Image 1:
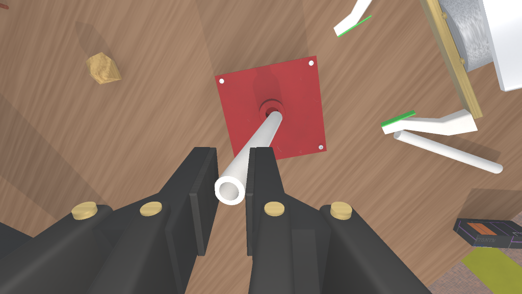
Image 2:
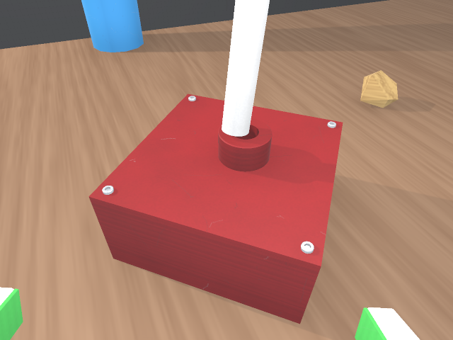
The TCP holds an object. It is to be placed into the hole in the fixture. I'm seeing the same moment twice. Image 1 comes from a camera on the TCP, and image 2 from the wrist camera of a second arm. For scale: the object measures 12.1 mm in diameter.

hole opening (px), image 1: (272, 113)
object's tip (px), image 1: (275, 117)
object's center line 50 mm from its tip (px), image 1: (266, 131)
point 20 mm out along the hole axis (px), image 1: (273, 118)
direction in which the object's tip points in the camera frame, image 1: [0.18, -0.31, 0.93]
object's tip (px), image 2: (235, 130)
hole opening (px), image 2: (245, 131)
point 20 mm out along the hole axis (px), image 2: (247, 90)
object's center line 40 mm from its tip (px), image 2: (248, 32)
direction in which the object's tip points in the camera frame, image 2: [-0.11, 0.84, 0.53]
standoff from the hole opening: 1 mm
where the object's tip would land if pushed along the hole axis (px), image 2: (235, 132)
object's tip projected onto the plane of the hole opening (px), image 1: (275, 117)
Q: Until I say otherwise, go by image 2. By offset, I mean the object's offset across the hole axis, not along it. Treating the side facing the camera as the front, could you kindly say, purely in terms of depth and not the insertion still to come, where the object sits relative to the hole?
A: In front of it
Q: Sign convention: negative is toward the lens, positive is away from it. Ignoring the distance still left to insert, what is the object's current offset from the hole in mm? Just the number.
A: -1
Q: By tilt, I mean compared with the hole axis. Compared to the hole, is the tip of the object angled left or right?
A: Left.
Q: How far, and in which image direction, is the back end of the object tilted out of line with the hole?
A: 5° to the right
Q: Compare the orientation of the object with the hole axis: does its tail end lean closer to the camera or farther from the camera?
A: farther
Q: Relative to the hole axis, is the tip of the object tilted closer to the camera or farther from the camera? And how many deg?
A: closer, 9°
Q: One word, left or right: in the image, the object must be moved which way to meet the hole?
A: right
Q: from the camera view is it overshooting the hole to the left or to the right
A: to the left
